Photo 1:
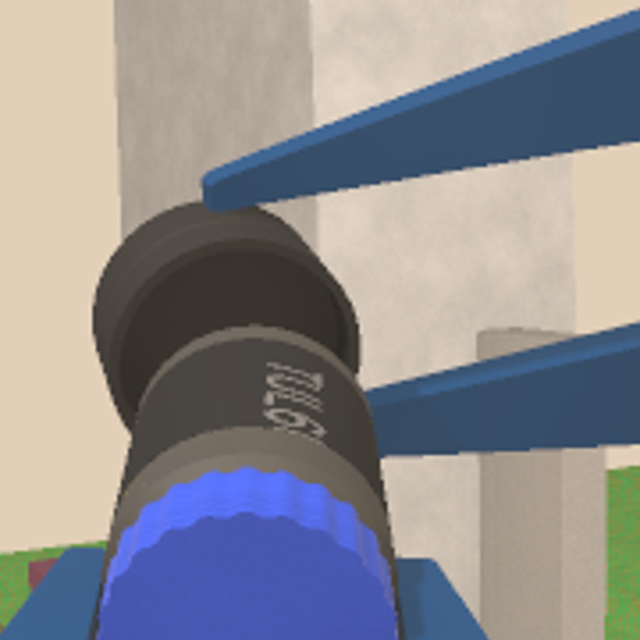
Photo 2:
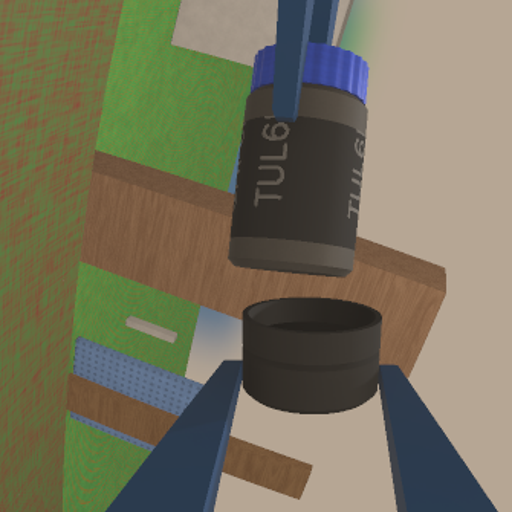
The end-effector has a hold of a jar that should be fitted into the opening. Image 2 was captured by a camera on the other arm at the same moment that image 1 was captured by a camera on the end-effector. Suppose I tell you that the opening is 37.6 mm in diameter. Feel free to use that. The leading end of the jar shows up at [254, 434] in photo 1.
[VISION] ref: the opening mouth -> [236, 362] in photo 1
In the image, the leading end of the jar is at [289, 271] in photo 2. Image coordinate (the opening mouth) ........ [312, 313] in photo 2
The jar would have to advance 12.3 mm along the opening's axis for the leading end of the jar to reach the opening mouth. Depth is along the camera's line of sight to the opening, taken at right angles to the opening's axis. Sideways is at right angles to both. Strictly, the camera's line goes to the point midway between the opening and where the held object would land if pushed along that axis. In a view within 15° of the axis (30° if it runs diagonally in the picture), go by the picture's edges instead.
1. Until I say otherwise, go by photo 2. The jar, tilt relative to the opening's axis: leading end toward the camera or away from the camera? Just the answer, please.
toward

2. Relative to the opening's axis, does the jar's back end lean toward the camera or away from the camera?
away

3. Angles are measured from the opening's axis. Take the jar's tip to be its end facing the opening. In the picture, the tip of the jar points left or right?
left

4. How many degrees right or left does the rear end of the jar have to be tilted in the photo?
4° left.

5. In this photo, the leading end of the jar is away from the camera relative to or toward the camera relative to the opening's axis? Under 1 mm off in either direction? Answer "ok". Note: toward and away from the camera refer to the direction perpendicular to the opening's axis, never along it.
ok
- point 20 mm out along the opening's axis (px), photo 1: [264, 413]
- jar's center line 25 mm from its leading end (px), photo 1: [252, 504]
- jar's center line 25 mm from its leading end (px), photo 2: [298, 186]
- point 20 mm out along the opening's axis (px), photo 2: [314, 246]
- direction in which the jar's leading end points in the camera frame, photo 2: [-0.10, 0.99, 0.03]
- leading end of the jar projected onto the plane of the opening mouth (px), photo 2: [288, 312]
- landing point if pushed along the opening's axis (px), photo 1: [238, 402]
